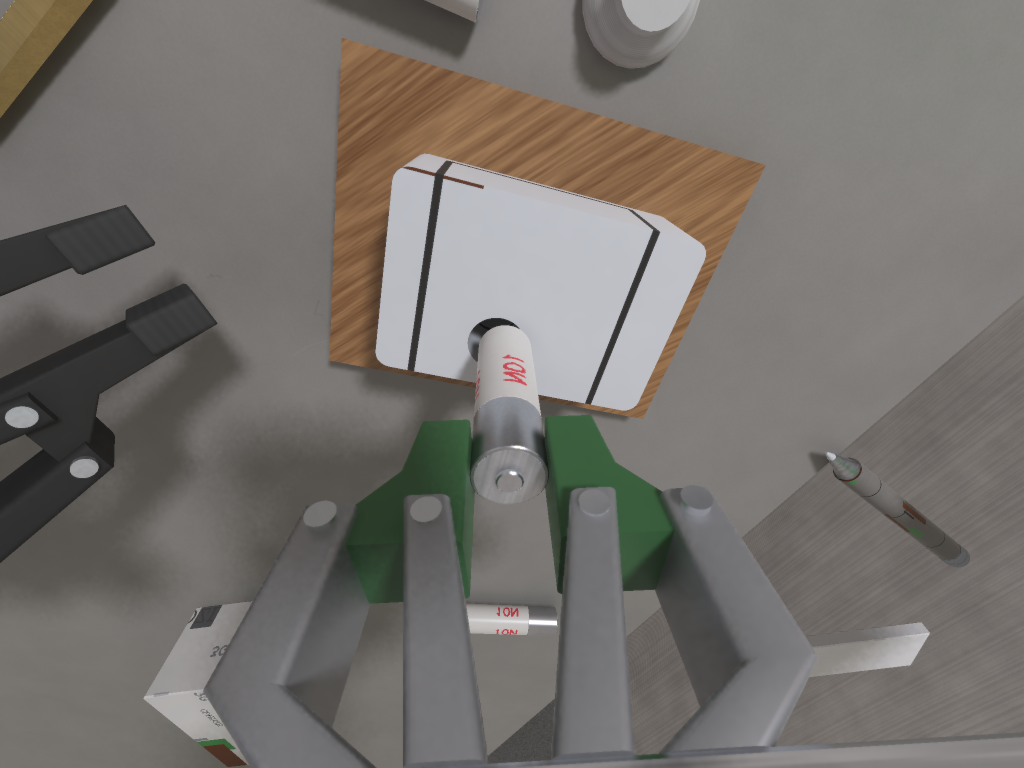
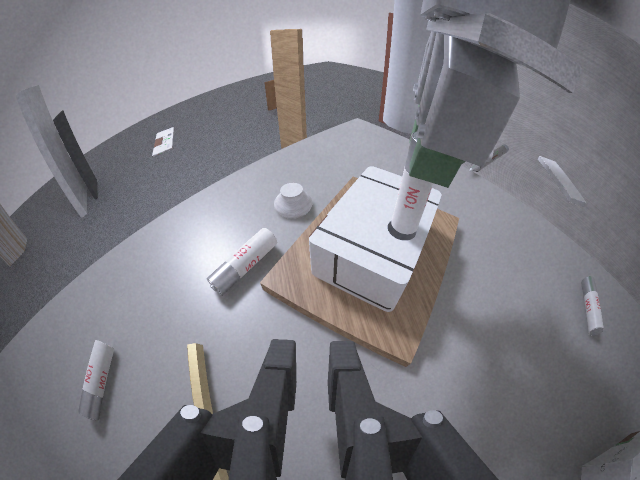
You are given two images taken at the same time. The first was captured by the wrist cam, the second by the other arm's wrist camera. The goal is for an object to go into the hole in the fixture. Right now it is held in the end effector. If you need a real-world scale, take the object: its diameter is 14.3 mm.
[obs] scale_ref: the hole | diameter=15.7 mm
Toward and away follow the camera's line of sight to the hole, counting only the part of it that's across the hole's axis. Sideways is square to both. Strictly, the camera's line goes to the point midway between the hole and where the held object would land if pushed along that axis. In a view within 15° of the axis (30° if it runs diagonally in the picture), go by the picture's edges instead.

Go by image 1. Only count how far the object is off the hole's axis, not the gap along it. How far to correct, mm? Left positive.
2.3 mm

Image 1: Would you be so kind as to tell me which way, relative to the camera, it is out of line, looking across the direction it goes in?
Away from the camera

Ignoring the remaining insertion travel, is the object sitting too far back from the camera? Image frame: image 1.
Yes.

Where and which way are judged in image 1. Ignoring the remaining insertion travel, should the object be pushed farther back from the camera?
No.
